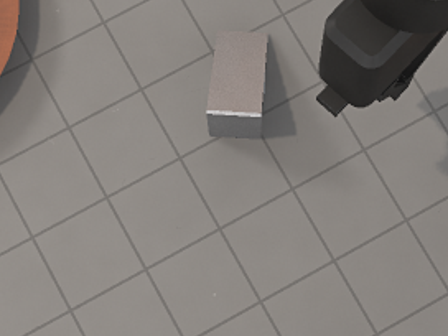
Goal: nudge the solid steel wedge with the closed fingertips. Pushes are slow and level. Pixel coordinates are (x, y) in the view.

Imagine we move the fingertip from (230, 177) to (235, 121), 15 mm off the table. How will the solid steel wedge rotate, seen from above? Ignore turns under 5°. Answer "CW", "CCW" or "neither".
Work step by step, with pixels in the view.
In the view, it goes mostly up.
The center of mass is at (237, 92).
The push's line passes through the center of mass.
Pushing up, through the center of mass, slides it with almost no turn.
Answer: neither
